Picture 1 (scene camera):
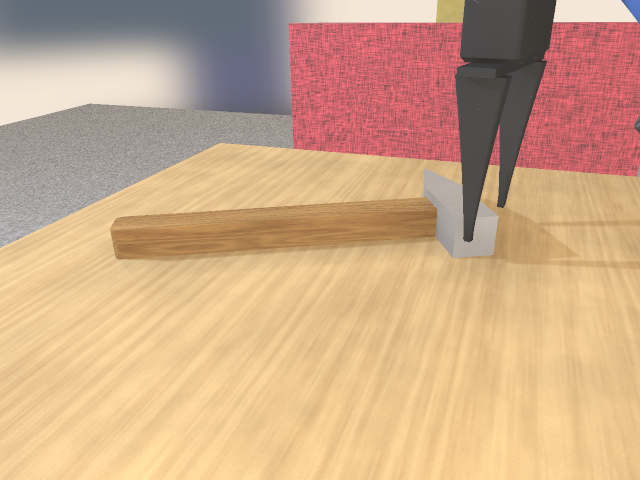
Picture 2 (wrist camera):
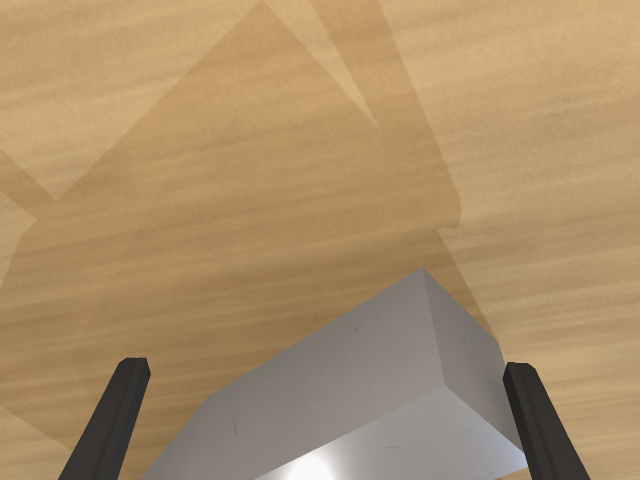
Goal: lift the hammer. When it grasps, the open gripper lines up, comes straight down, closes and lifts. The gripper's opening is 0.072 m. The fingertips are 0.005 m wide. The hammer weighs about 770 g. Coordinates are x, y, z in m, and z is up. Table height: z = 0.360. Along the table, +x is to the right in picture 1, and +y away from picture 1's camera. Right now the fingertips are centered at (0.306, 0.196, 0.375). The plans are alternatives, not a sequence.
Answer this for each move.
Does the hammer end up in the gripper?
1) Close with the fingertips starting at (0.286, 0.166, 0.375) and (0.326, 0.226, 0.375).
No.
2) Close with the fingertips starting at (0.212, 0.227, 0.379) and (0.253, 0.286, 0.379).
No.
